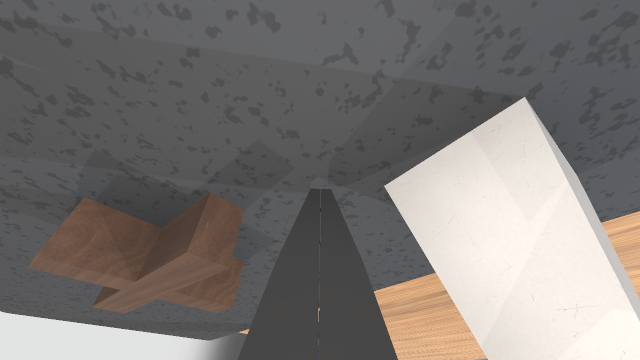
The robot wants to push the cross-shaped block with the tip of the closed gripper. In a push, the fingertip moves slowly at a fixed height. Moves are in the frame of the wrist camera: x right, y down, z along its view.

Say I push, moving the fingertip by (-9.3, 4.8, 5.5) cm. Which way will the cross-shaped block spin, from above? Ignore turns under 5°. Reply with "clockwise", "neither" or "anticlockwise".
clockwise

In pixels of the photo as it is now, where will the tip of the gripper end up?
(180, 264)
